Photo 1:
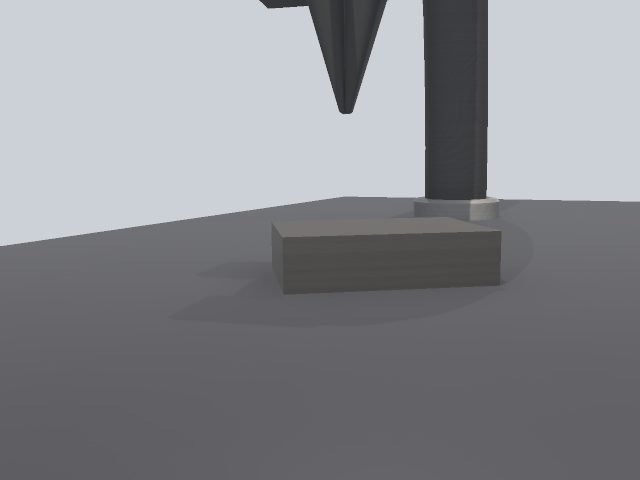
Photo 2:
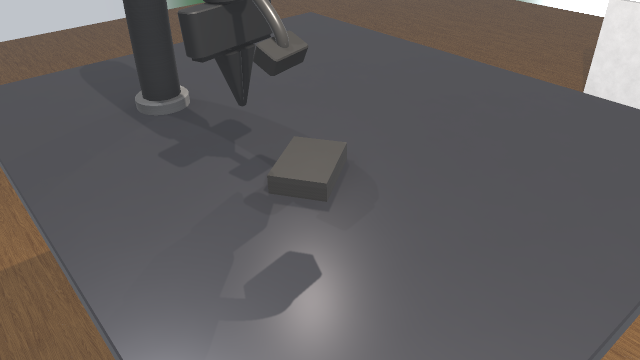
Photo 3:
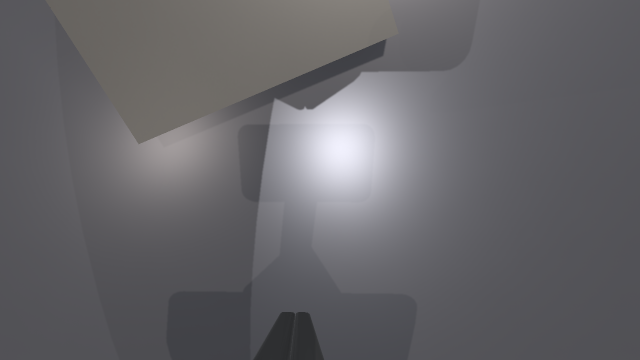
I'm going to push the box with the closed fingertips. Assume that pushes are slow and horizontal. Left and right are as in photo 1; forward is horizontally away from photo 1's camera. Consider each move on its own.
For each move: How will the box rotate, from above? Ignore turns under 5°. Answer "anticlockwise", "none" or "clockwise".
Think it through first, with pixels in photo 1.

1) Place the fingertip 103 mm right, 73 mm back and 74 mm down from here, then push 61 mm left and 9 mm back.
Center of mass: (375, 250)
Path: (536, 237) to (429, 240)
The line of the push goes through the center of mass.
That leaves almost no lever to turn it.
Answer: none

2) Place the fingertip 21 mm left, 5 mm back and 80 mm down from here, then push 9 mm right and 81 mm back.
Center of mass: (375, 250)
Path: (315, 235) to (332, 253)
Looking along the push, its line passes 23 mm right of the center of mass.
Pushing on the right turns it counterclockwise.
Answer: anticlockwise

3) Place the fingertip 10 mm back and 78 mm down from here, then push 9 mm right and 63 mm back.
Center of mass: (375, 250)
Path: (347, 232) to (368, 245)
Looking along the push, its line passes 1 mm right of the center of mass.
That leaves almost no lever to turn it.
Answer: none

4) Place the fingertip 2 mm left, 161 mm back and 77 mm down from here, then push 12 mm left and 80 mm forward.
Center of mass: (375, 250)
Path: (358, 273) to (328, 247)
Looking along the push, its line passes 25 mm left of the center of mass.
Pushing on the left turns it clockwise.
Answer: clockwise

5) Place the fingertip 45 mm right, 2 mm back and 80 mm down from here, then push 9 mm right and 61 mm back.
Center of mass: (375, 250)
Path: (414, 234) to (446, 246)
Looking along the push, its line passes 45 mm left of the center of mass.
Pushing on the left turns it clockwise.
Answer: clockwise
